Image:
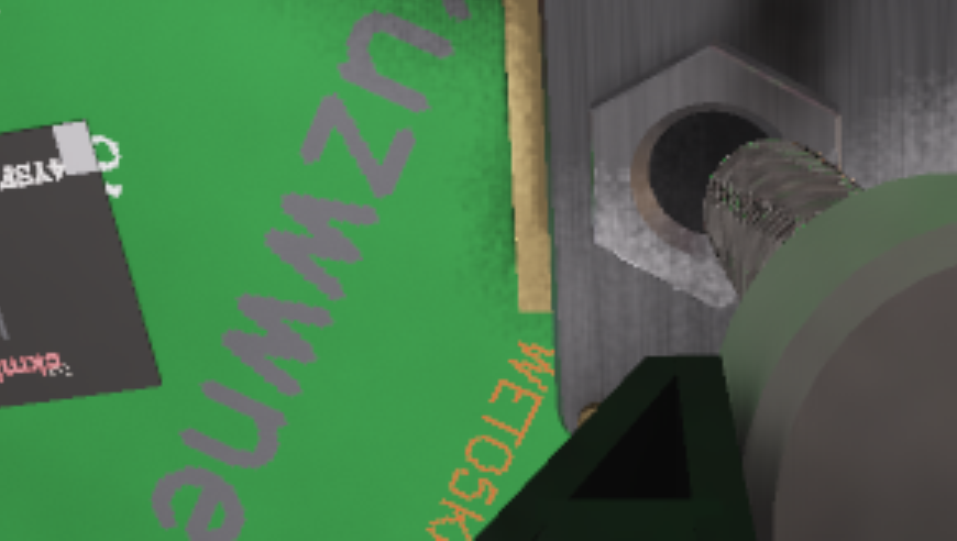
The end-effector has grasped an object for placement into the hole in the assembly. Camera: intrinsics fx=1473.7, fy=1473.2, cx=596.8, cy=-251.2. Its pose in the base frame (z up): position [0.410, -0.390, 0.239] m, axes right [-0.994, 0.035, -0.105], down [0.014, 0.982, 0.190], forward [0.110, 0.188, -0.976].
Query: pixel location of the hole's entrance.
(714, 181)
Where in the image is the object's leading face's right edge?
(839, 211)
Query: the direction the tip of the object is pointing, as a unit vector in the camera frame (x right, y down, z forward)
[-0.03, 0.13, 0.99]
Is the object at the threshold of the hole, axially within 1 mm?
no
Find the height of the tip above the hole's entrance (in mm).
13.9
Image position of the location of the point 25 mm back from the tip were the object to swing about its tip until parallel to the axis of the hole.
(776, 342)
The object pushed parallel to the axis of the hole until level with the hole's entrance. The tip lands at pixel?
(772, 151)
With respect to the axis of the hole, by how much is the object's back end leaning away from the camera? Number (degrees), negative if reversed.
-19
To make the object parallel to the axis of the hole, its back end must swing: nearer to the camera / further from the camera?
further
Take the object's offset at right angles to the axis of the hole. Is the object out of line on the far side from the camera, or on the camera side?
On the camera side, 4.2 mm.
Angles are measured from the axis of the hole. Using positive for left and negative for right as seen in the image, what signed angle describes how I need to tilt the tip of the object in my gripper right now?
-8°
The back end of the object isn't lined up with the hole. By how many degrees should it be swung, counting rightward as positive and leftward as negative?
-8°
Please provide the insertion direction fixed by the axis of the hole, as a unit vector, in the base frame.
[0.00, 0.00, -1.00]
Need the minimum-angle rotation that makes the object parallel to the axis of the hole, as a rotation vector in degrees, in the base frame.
[-18, 8, 0]
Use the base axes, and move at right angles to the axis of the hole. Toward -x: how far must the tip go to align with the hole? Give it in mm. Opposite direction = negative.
-6.9
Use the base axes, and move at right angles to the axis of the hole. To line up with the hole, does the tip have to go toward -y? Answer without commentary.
no
